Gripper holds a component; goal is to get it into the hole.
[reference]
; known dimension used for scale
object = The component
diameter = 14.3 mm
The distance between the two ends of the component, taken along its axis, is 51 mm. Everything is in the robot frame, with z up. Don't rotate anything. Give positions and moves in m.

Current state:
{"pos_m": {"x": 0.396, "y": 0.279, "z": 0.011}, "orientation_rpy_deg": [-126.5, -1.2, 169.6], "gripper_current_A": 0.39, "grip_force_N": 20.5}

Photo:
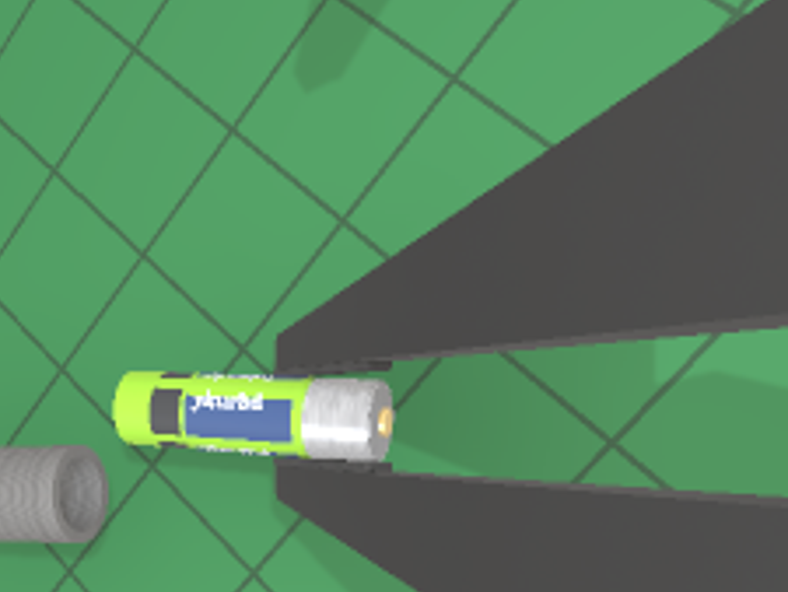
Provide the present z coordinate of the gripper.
0.011 m
